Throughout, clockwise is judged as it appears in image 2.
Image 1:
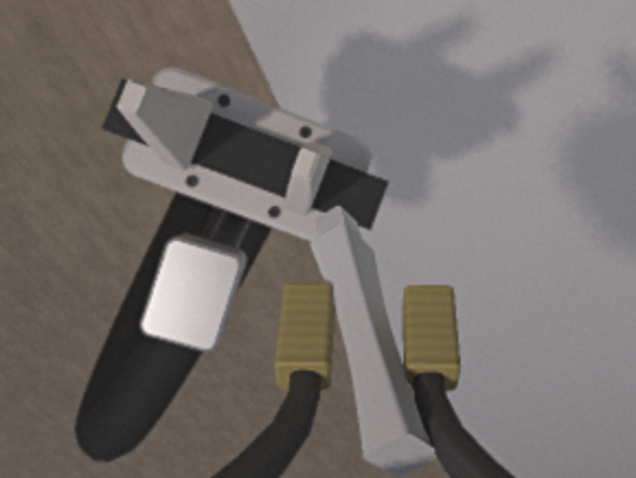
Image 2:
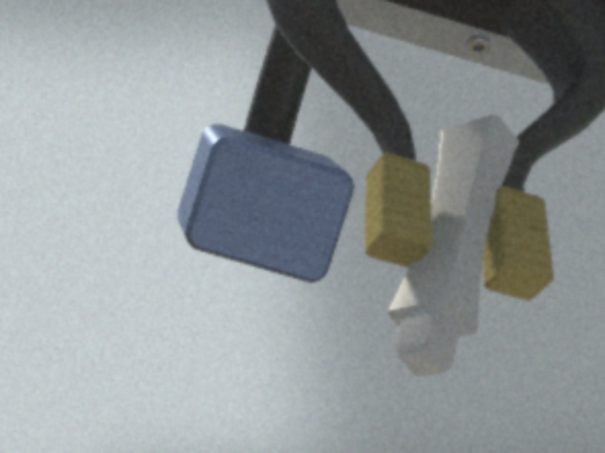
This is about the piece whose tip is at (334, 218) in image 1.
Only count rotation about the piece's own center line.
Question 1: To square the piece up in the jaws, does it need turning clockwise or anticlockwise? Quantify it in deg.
anticlockwise, 30.0 deg
